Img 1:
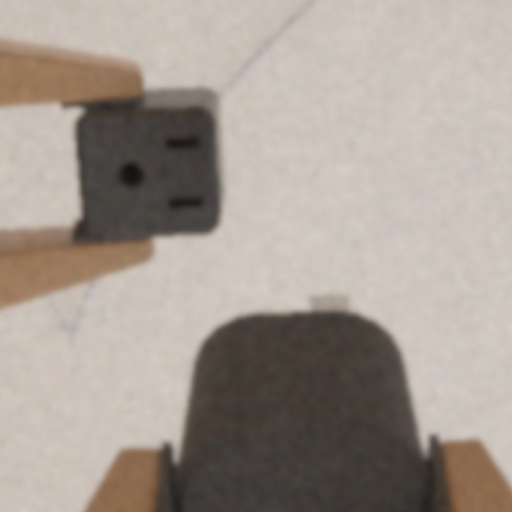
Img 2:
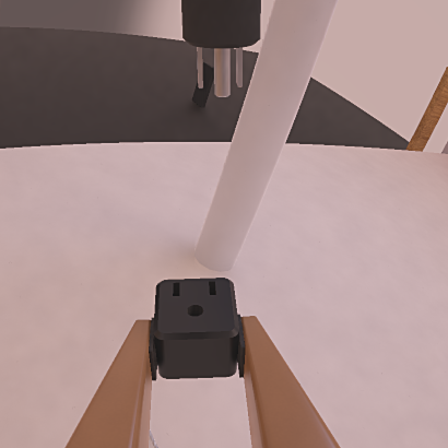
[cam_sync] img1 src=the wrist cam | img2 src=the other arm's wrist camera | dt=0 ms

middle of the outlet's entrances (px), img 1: (159, 174)
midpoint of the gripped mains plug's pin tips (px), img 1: (297, 335)
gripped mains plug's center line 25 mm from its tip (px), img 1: (299, 400)
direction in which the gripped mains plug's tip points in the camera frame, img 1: [0.05, -0.36, 0.93]
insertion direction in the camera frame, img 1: [0.05, -0.36, 0.93]
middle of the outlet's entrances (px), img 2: (194, 298)
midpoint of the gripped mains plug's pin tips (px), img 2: (220, 89)
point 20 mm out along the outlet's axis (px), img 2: (193, 252)
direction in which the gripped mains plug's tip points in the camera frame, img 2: [0.04, 0.77, 0.63]
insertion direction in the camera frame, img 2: [0.04, 0.77, 0.63]
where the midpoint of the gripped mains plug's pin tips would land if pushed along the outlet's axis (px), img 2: (220, 249)
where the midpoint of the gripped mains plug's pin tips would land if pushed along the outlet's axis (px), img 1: (294, 219)

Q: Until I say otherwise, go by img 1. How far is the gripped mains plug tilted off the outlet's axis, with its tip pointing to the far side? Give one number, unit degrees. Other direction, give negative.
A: 0

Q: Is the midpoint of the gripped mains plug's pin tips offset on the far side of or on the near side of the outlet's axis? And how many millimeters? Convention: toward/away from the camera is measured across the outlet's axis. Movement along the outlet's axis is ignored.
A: 5.6 mm to the far side

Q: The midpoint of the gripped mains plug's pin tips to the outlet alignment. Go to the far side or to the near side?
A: near side

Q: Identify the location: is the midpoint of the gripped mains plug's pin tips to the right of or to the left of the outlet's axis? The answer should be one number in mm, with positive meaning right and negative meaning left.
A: 29.0

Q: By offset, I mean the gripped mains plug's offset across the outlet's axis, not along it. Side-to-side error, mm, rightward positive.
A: 29.0 mm

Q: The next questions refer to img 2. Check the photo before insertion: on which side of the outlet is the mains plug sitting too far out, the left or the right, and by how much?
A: The right, 9.7 mm
